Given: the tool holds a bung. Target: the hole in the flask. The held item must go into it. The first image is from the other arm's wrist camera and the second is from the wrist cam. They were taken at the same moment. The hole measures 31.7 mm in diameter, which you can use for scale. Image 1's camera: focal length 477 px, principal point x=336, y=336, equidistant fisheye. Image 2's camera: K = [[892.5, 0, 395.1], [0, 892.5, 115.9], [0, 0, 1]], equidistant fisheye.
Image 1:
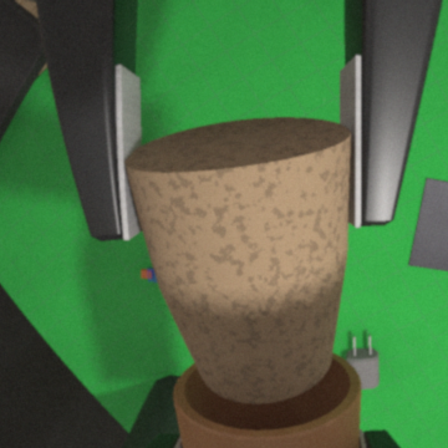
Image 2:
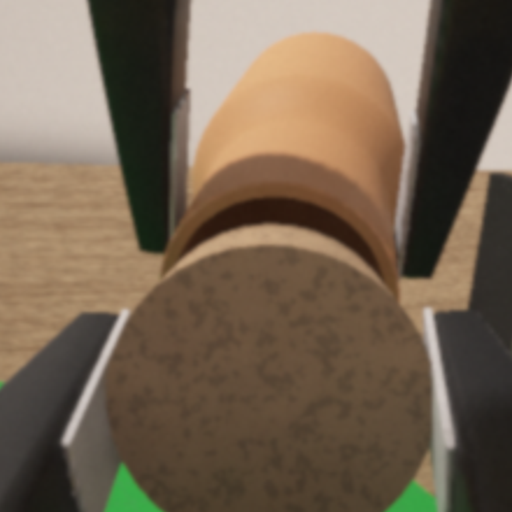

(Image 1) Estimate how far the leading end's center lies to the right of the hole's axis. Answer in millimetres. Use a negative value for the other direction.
0.0
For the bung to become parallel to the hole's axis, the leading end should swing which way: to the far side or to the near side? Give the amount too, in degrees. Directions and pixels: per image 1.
10.9° to the near side
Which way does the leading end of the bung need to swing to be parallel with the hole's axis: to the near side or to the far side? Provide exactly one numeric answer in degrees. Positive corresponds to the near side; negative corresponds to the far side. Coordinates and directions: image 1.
10.9
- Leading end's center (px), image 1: x=265, y=357
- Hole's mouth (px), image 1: x=266, y=381
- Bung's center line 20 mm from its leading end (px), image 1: x=251, y=260
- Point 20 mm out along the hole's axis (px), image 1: x=261, y=280
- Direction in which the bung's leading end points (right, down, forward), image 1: [0.03, 0.81, 0.59]
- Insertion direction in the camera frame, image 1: [-0.01, 0.91, 0.42]
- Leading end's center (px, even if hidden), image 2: x=275, y=312
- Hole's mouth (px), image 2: x=278, y=298
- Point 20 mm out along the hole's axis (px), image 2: x=266, y=362
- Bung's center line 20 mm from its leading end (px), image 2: x=273, y=351
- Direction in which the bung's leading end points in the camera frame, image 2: [-0.12, -0.02, 0.99]
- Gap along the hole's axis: 5.3 mm
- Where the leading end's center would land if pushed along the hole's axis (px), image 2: x=278, y=297
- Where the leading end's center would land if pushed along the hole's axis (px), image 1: x=267, y=381
